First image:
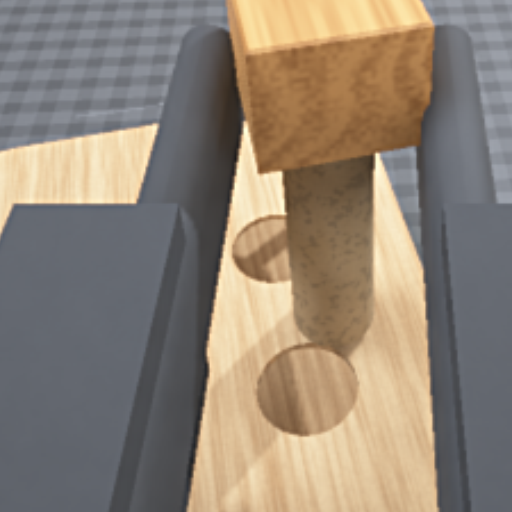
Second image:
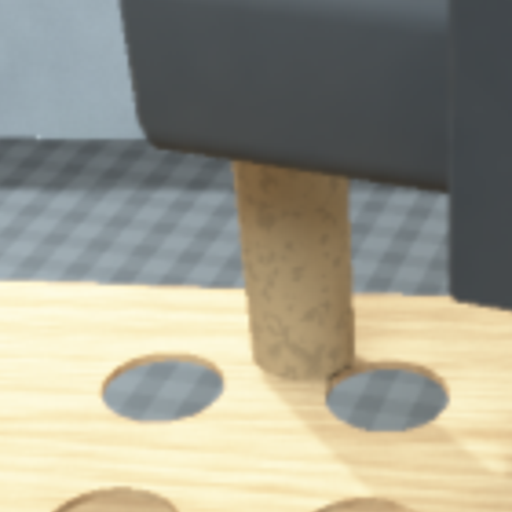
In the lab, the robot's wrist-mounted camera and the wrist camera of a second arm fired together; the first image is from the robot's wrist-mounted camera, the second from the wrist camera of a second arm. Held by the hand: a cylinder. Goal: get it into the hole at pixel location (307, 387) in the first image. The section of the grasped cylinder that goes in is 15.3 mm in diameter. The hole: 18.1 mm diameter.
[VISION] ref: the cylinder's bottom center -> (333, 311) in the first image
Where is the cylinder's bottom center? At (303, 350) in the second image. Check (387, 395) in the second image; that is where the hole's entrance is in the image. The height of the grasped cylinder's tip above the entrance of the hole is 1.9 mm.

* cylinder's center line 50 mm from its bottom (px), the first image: (326, 112)
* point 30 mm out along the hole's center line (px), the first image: (299, 279)
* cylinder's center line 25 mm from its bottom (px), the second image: (292, 189)
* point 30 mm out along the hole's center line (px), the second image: (382, 198)
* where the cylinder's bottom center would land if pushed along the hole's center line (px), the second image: (304, 361)
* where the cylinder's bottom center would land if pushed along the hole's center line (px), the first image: (334, 317)

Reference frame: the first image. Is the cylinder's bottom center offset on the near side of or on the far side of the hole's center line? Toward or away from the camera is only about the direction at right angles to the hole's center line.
far side

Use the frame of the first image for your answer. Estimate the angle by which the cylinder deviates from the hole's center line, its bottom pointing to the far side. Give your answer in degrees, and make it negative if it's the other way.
0

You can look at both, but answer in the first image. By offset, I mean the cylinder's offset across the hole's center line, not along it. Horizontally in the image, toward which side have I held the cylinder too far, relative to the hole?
The right.

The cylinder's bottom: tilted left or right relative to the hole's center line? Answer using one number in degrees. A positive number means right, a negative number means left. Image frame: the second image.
0
